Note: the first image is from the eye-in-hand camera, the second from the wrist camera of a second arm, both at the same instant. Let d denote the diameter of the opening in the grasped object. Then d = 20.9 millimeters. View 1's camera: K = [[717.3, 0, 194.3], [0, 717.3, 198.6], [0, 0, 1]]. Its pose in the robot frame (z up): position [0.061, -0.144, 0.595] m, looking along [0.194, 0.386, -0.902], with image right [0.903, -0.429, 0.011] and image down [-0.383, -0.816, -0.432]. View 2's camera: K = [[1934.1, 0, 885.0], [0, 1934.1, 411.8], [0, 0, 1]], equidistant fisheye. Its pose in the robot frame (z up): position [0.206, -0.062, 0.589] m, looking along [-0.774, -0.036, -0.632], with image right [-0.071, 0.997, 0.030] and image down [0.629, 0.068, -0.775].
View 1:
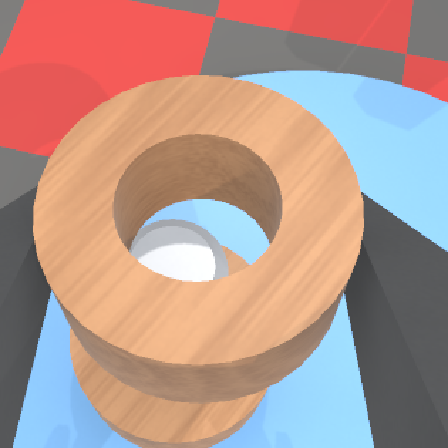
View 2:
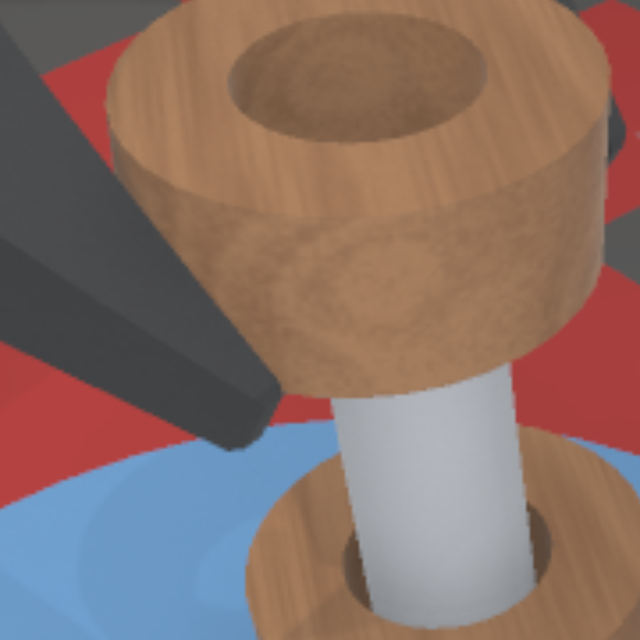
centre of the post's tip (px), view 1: (171, 265)
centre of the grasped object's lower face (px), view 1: (200, 261)
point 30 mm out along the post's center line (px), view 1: (166, 168)
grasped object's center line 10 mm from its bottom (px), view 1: (198, 229)
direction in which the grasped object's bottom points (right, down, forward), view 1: [0.03, 0.50, 0.86]
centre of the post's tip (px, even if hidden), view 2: (399, 242)
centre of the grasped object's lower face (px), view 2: (365, 247)
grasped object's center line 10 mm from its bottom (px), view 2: (360, 146)
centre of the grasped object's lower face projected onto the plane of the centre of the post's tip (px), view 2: (367, 265)
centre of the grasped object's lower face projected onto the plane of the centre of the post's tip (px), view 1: (200, 266)
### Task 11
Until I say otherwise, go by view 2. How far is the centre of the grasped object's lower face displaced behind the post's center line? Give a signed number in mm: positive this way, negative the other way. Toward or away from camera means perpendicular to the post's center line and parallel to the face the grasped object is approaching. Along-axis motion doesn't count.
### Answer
-2.8
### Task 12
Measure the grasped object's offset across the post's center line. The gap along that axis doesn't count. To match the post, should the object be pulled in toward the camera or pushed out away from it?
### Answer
Pushed out
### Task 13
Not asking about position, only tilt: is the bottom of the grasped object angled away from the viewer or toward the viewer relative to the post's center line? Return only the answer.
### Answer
away
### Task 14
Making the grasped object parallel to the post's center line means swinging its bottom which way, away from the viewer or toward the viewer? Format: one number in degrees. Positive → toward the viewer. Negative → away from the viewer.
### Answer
2
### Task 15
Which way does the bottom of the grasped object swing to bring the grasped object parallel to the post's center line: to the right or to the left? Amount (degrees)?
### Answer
5° right
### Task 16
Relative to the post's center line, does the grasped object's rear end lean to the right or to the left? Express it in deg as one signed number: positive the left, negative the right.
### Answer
-5
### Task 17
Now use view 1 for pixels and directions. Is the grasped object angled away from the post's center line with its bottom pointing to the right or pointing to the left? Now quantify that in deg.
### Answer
2° right
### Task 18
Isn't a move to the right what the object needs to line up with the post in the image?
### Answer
No
